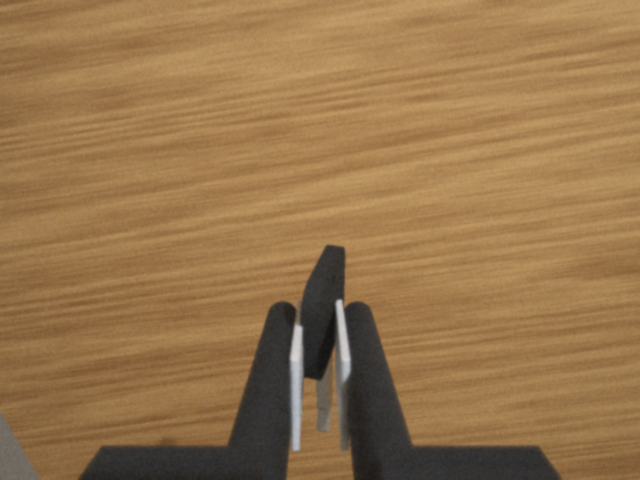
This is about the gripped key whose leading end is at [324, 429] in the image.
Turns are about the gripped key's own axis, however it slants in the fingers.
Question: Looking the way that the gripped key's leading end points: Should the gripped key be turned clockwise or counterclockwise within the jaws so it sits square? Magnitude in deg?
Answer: 15° counterclockwise
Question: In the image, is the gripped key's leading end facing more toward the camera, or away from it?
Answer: away
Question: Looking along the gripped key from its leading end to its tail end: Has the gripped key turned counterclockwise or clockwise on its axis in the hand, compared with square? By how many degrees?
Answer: 15° counterclockwise
